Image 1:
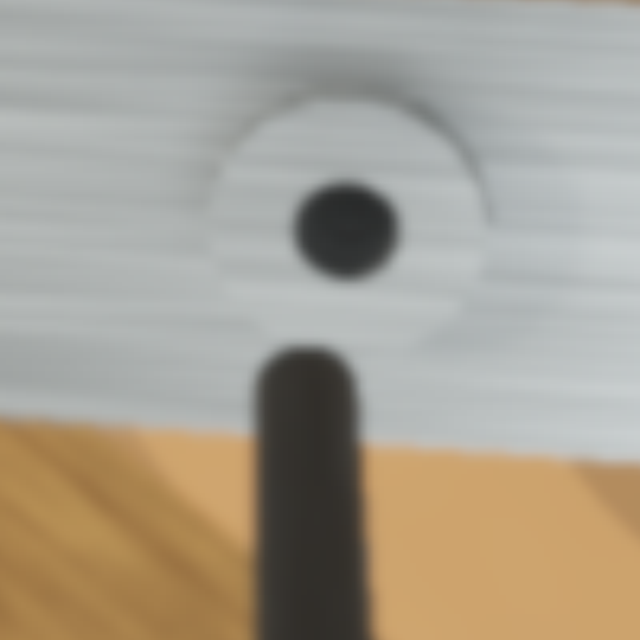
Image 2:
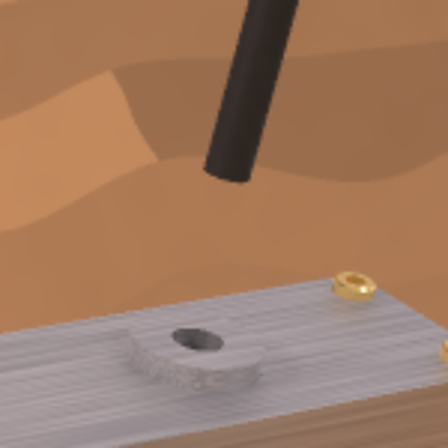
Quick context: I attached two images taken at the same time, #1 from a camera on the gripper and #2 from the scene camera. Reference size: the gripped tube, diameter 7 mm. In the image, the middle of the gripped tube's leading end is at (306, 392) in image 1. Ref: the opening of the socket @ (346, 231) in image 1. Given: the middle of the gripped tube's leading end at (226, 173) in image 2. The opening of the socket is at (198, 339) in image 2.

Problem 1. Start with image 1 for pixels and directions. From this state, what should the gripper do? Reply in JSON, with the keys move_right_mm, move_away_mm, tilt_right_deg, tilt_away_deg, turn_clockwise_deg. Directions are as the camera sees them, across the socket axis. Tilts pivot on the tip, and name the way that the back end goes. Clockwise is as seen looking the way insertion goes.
{"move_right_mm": 0.9, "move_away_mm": 0.0, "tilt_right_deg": -5, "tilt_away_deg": 1, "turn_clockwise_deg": 0}
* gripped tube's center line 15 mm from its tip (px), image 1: (309, 502)
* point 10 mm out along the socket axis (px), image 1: (337, 287)
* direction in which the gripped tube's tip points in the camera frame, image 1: [0.02, -0.38, 0.93]
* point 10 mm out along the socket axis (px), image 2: (210, 278)
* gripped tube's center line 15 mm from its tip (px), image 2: (253, 76)
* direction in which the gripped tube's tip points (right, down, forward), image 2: [-0.23, 0.88, 0.41]
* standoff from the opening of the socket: 26.9 mm
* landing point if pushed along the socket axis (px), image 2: (193, 340)
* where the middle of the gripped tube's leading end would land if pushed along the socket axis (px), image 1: (334, 229)
